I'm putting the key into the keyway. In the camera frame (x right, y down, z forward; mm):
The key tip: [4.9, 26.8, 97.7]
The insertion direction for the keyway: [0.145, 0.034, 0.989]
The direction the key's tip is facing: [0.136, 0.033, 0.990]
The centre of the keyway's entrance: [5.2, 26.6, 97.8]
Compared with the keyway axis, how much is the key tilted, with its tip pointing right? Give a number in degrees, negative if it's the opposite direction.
-1

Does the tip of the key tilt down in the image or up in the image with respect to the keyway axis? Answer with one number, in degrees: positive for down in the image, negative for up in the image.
0

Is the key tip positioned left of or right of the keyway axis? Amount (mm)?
0.2 mm left

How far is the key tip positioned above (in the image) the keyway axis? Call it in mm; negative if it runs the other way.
-0.2
